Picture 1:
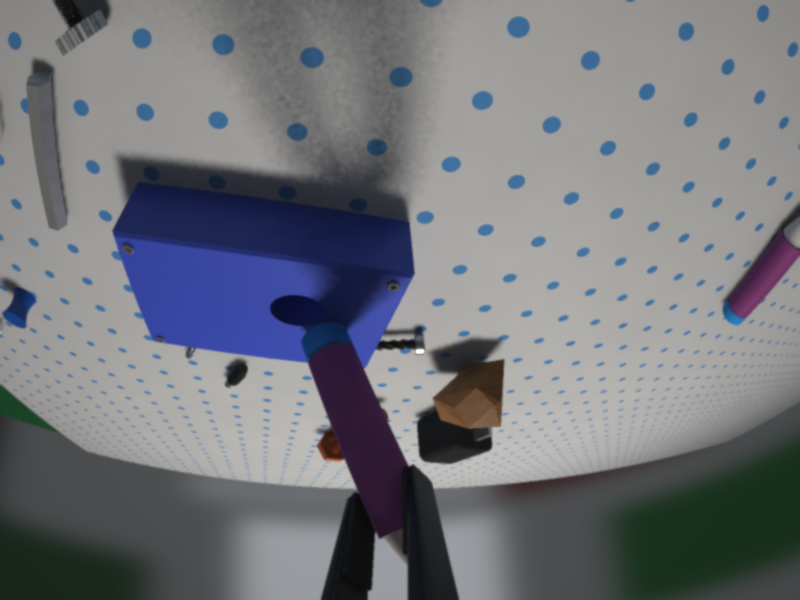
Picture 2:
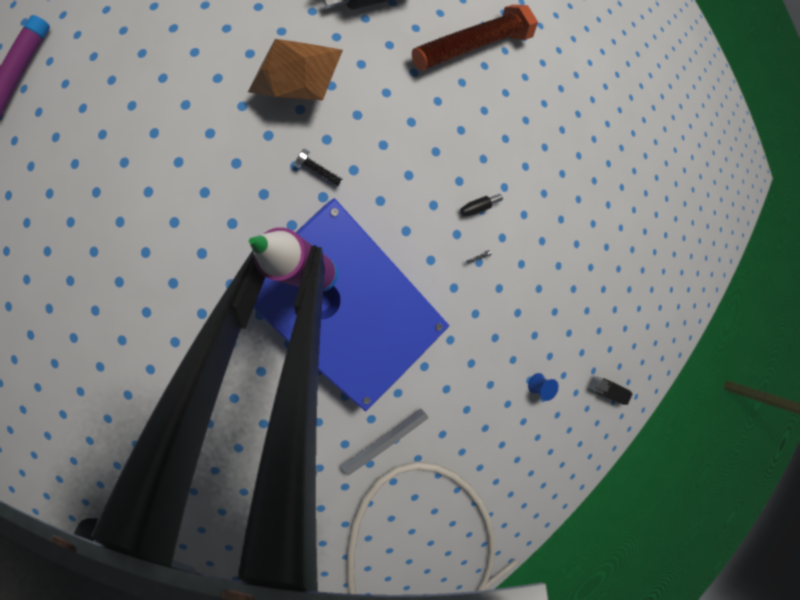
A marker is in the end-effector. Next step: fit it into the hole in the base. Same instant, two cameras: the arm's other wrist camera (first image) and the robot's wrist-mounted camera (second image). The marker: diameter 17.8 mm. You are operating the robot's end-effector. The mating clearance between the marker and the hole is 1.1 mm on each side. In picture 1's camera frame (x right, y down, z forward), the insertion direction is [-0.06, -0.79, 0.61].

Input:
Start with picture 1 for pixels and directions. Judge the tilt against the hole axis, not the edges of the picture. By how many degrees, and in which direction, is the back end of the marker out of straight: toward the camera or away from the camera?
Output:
4.8°, toward the camera
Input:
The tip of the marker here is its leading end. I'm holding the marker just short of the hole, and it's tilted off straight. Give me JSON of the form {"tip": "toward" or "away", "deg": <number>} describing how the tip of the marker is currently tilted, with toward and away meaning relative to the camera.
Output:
{"tip": "away", "deg": 4.8}
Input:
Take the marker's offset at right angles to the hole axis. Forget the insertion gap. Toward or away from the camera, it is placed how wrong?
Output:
Too far away from the camera
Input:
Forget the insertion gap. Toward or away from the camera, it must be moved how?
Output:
Toward the camera
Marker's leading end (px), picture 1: (323, 335)
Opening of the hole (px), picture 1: (297, 311)
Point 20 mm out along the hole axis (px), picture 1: (292, 362)
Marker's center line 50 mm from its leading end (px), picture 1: (374, 459)
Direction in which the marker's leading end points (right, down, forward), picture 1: [-0.41, -0.72, 0.56]
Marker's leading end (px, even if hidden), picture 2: (321, 274)
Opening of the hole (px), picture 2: (321, 300)
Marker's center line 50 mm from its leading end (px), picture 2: (296, 262)
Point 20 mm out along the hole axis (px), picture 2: (327, 306)
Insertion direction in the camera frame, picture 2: [-0.31, -0.10, 0.95]
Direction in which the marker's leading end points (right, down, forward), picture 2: [0.00, 0.08, 1.00]
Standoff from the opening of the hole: 3.0 mm
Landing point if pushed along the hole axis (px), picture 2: (320, 273)
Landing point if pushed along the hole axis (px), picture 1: (323, 328)
